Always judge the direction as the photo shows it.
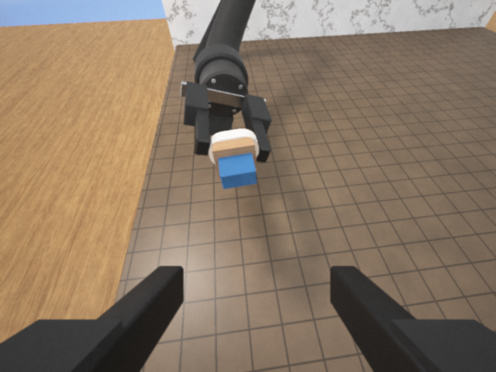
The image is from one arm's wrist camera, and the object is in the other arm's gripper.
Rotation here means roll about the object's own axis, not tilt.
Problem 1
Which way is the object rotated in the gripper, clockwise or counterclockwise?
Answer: Counterclockwise
